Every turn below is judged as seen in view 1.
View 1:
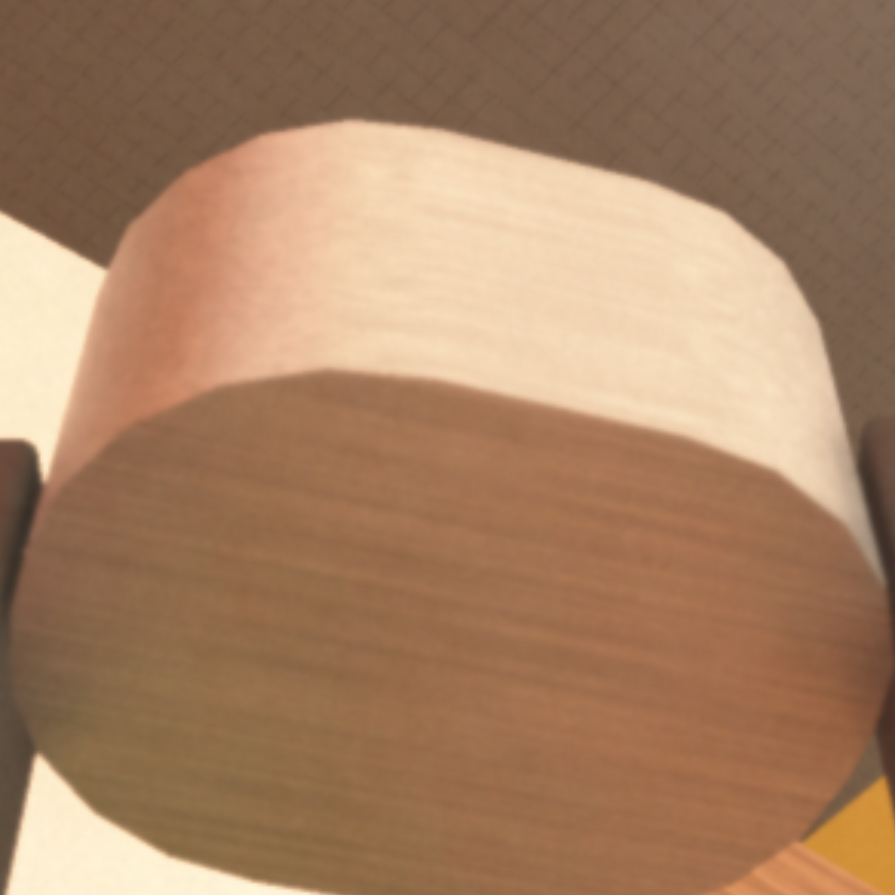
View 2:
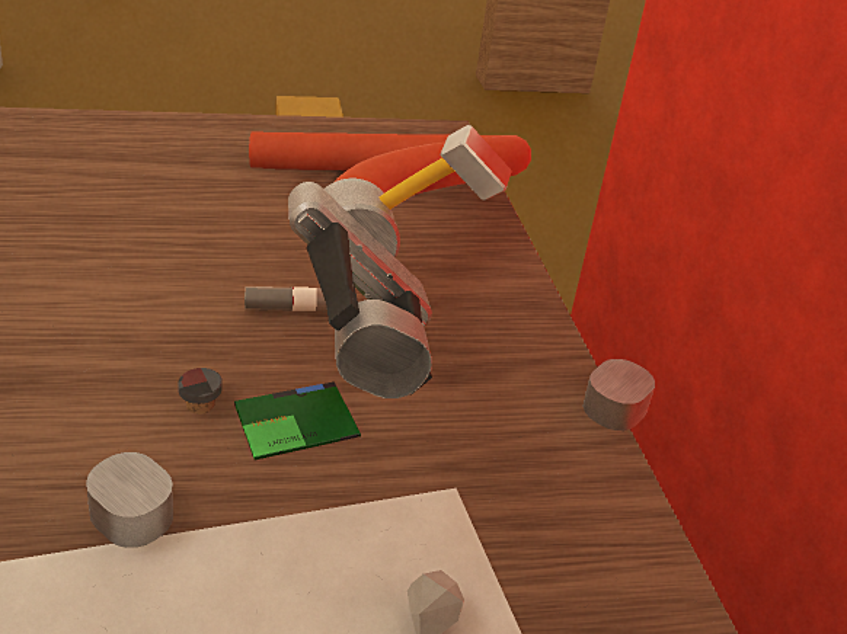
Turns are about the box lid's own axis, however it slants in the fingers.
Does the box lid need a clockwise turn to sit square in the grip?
No
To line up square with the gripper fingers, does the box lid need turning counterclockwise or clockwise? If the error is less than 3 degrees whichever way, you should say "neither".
Counterclockwise
